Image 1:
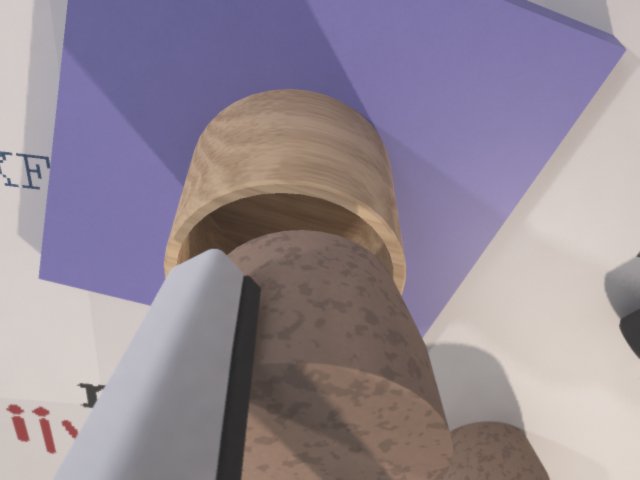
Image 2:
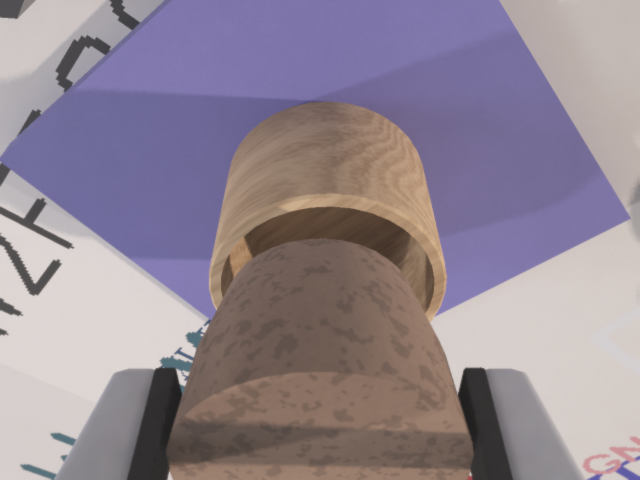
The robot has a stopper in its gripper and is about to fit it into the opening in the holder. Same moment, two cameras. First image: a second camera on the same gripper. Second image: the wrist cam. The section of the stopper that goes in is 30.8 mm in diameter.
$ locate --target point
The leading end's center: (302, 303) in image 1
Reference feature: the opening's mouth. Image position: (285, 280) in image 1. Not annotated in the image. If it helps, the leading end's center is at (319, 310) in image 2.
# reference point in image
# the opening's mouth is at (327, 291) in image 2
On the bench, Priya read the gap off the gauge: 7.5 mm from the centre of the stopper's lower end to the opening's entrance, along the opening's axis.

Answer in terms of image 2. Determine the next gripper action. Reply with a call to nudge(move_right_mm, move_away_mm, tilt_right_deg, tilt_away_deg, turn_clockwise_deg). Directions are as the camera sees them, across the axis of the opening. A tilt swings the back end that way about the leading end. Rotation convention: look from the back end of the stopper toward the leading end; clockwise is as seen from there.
nudge(1.1, 3.9, 0, 0, 0)

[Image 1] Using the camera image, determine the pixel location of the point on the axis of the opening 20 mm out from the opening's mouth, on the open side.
(278, 394)

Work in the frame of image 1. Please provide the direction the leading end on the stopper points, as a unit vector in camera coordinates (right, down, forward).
[0.00, -0.64, 0.77]

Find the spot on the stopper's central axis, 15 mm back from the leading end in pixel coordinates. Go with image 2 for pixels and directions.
(319, 403)

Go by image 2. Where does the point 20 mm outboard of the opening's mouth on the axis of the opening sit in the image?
(329, 405)

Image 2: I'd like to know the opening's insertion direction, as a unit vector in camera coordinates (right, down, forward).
[0.00, -0.64, 0.77]

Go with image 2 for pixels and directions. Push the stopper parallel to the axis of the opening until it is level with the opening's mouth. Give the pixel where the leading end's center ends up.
(319, 272)

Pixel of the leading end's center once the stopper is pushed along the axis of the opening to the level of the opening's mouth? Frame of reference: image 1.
(303, 265)

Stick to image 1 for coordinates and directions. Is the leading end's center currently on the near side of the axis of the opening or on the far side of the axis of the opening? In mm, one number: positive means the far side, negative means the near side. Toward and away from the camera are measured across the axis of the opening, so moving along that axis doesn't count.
-3.1

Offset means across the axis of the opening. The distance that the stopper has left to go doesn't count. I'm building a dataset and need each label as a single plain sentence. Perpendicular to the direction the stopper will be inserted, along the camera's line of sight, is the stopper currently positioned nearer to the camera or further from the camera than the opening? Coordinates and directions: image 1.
It is positioned nearer to the camera.
